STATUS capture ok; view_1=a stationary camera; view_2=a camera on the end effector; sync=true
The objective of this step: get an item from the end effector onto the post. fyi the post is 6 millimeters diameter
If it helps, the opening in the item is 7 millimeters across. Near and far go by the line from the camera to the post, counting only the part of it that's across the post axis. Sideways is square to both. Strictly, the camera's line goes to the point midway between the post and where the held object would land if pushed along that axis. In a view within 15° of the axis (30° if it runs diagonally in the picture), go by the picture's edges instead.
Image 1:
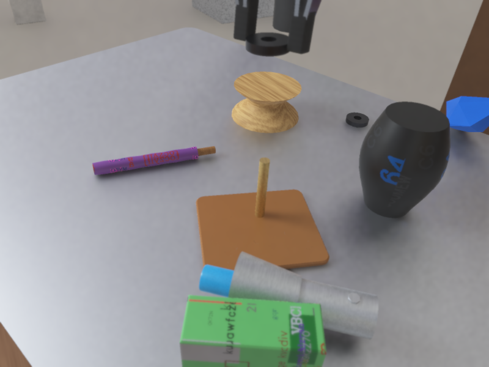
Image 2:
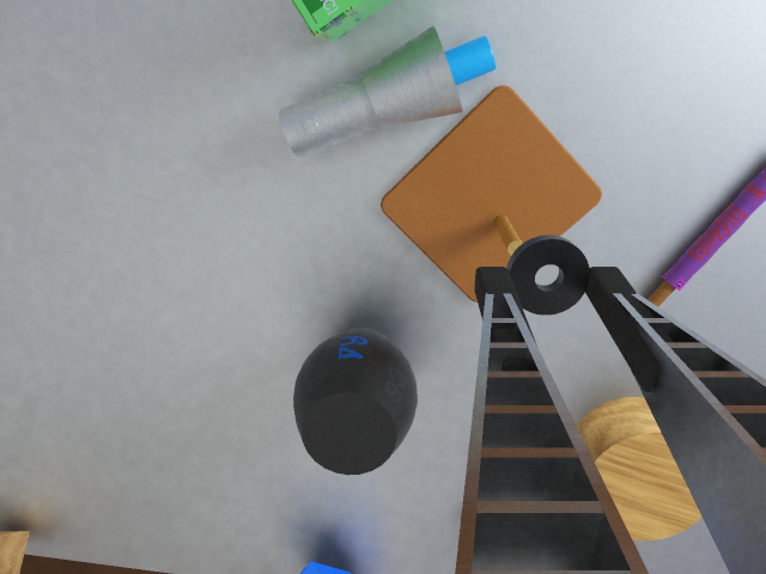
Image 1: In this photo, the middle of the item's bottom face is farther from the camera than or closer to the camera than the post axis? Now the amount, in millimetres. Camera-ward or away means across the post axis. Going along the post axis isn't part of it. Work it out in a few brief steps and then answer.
Image 1: leading end at [268, 49], post at [264, 160]
Image 2: leading end at [544, 272], post at [516, 248]
Let g be the gap along the axis, d the offset away from image 1's camera, and s the offset to the right in image 1
s ≈ -3.1 mm
In image 1 it looks 48.4 mm out along the axis: 0.82 g + 0.58 d = 48.4
In image 2 it looks 8.7 mm out along the axis: 0.31 g + 0.95 d - 0.02 s = 8.7
Solving: g = 68.4 mm, d = -13.2 mm
Answer: closer, 13.2 mm
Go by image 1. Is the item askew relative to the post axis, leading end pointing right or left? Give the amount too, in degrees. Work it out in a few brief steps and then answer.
Leading end at [268, 49]
10 mm back along its center line: [269, 25]
If it were straight, that would be at [270, 25]
The difference has a component of 0.9 px left
At about 2.38 px/mm, that's 0.9 / 2.38 = 0.4 mm
Its tail end leans asin(0.4 / 10) = 2° that way, so its leading end points right
Answer: right, 2 degrees
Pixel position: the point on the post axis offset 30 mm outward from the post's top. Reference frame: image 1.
[269, 113]
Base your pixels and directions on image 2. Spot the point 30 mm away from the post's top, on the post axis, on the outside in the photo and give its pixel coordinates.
[530, 274]
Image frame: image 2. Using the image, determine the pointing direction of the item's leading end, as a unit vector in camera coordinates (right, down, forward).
[0.00, -0.35, 0.94]
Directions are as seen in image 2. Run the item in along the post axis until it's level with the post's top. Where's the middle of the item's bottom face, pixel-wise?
[506, 212]
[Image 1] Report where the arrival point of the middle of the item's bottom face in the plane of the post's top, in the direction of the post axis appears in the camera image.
[257, 174]
